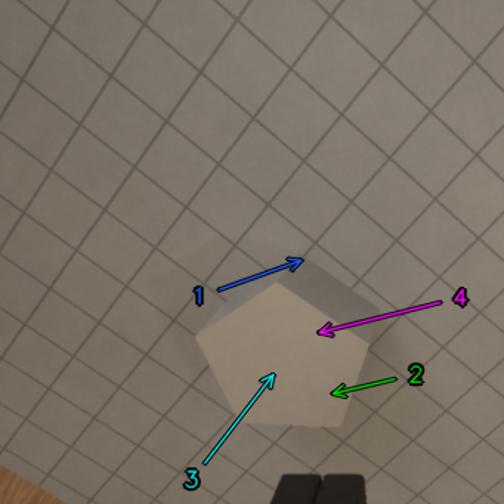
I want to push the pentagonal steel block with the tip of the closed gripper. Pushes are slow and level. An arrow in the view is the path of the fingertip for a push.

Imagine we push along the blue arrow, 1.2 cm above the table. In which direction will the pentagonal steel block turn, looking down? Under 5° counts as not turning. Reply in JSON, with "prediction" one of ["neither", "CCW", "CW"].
{"prediction": "CW"}
